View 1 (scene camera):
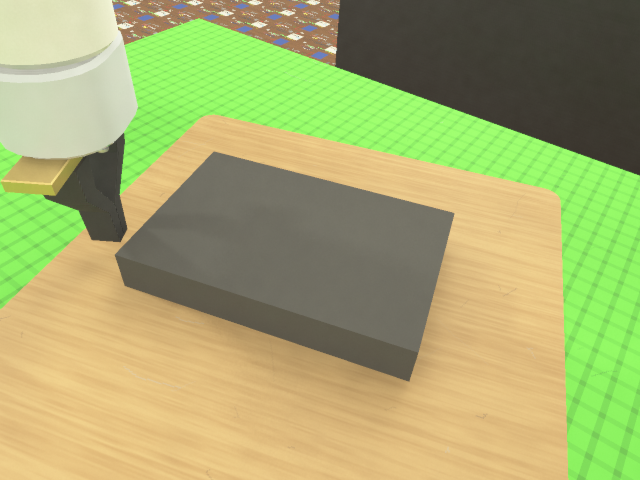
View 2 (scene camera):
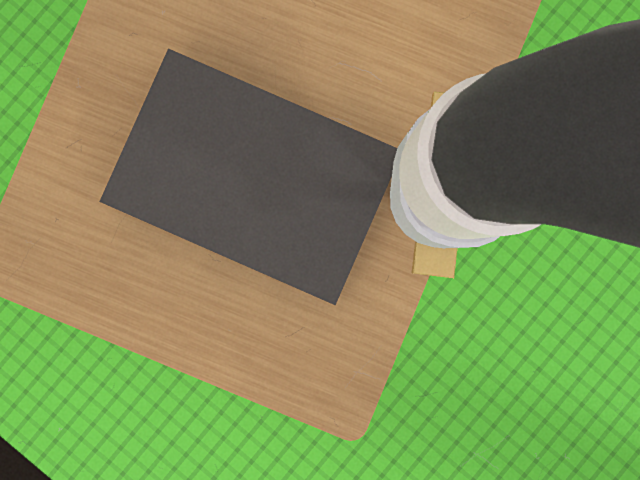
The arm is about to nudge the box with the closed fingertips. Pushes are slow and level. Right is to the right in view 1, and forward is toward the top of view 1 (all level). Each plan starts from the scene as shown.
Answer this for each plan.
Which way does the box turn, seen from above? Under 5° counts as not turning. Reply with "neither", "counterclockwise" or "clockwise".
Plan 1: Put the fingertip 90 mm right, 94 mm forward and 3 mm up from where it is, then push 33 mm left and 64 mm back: counterclockwise
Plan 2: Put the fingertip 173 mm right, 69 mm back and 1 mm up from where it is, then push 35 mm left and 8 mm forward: clockwise
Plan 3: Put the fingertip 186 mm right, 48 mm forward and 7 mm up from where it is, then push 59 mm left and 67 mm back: clockwise
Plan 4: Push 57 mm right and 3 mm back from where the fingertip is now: neither
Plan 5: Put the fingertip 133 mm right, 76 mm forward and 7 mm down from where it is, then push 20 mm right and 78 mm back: clockwise
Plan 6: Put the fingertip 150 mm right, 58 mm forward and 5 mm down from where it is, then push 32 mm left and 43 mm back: neither
